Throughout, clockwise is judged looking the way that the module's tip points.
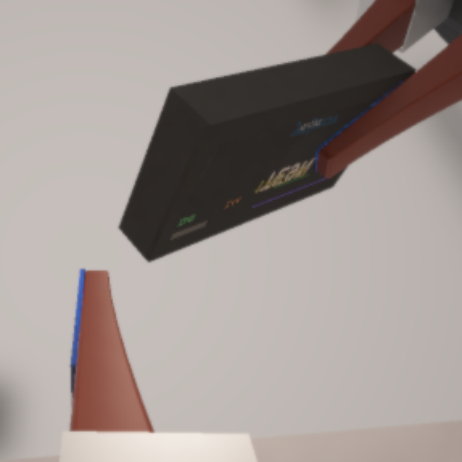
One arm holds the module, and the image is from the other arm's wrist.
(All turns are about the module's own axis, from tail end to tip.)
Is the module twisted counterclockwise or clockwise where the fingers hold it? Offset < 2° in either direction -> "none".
none
